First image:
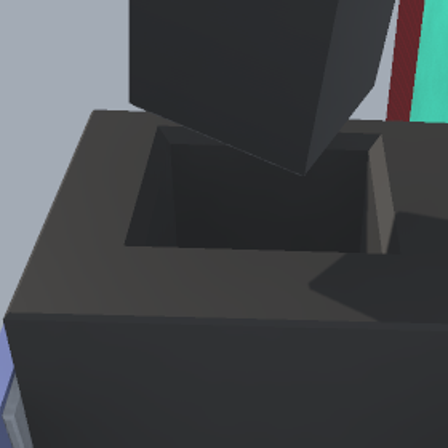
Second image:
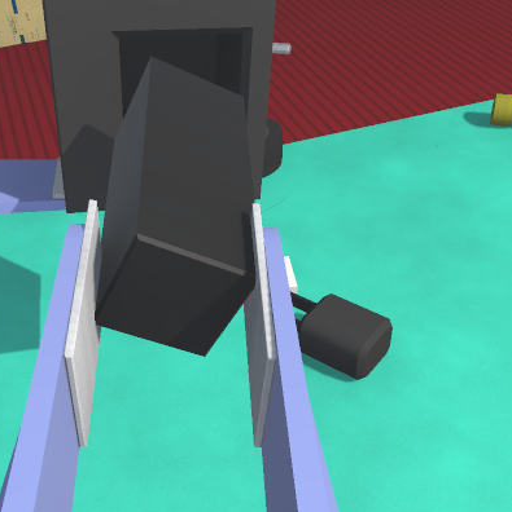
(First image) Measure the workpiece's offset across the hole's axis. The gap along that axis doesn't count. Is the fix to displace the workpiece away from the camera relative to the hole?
Yes
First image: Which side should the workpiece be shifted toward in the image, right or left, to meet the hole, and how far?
Right, 1.3 mm
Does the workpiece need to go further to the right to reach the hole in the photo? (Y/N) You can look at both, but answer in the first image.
Y
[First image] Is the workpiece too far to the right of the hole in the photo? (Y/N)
N
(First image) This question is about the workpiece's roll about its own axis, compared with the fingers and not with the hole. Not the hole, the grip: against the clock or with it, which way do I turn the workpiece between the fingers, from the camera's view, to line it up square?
against
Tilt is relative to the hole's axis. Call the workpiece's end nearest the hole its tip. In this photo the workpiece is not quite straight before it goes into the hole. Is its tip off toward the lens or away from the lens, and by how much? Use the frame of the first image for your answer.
Away from the lens, 10.1°
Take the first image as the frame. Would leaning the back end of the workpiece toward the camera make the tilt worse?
Yes
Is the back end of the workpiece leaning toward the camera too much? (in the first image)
Yes
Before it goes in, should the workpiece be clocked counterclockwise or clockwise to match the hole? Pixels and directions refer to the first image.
counterclockwise
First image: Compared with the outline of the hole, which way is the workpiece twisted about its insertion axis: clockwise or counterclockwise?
It's twisted clockwise.
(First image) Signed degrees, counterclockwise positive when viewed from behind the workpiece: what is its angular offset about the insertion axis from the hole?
-23.3
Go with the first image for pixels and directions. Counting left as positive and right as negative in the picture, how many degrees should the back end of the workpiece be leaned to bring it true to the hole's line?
6.9°
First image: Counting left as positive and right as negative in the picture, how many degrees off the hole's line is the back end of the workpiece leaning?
-6.9°
